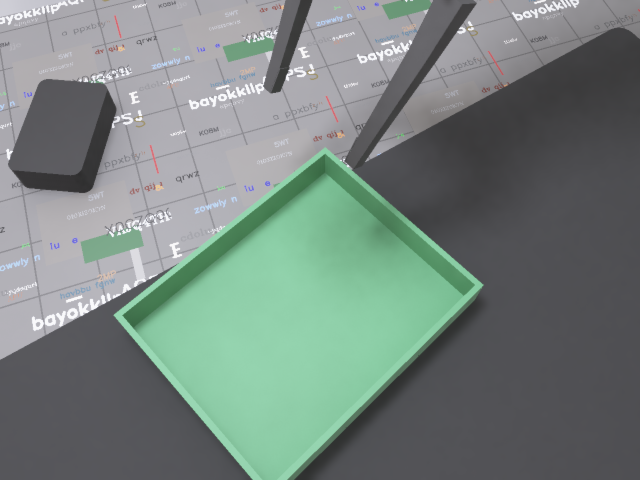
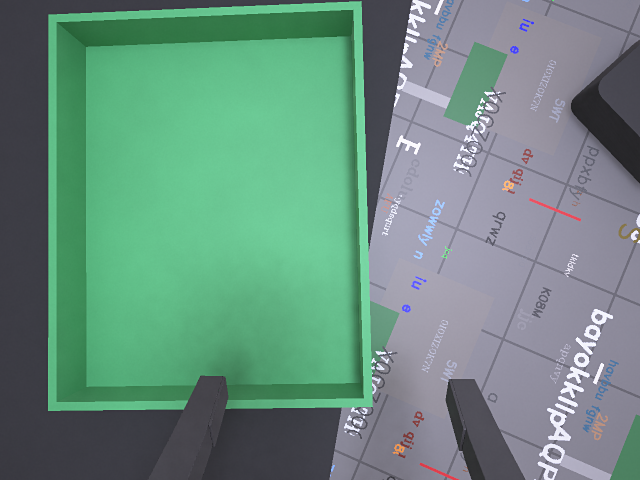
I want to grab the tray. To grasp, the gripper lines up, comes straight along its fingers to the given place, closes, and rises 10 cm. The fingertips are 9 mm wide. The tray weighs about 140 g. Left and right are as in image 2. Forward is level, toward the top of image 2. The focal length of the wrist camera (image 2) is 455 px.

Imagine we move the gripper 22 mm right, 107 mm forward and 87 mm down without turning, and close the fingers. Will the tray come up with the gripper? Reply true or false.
true

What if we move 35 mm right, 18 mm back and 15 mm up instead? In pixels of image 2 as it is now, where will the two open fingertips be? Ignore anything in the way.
(336, 468) and (588, 473)

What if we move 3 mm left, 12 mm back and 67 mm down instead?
(256, 371) and (405, 372)

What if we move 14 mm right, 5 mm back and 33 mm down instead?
(282, 375) and (462, 377)

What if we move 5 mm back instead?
(227, 404) and (447, 407)

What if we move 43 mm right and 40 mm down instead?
(356, 359) and (530, 361)

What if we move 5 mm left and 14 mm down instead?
(222, 375) and (422, 378)
